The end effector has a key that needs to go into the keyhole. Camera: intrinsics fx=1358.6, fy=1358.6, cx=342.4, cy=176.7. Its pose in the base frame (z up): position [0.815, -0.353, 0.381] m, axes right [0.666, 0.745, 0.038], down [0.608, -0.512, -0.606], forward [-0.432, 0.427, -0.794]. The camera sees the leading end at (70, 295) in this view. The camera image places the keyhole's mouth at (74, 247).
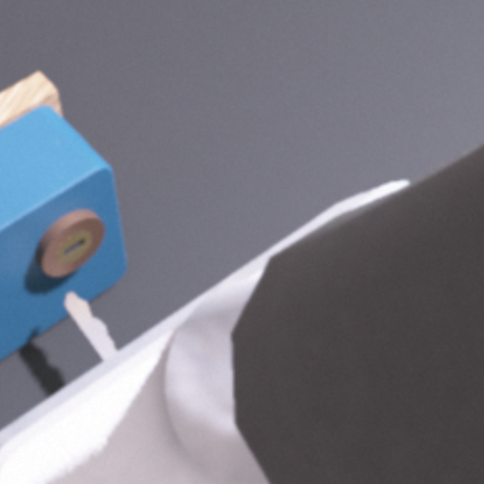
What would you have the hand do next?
Swing the key's back end 5° right, pivoting on its leading end. Shift the key 10.6 mm right and 14.4 mm towards the camera. Then push it straight in.

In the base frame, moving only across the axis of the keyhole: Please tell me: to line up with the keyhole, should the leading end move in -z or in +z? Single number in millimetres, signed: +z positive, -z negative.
16.8

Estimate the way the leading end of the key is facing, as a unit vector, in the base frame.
[-1.00, 0.09, 0.01]

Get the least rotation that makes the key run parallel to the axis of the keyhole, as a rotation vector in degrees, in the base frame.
[0, 0, 5]

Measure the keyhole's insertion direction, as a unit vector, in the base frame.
[-1.00, 0.00, 0.00]

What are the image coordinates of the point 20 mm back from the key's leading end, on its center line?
(103, 341)

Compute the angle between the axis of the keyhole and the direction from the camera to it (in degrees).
59°

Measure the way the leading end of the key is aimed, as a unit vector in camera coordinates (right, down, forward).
[-0.59, -0.66, 0.46]

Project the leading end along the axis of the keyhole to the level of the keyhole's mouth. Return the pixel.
(64, 288)

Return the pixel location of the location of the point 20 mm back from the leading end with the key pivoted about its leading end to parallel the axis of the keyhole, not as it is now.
(108, 338)
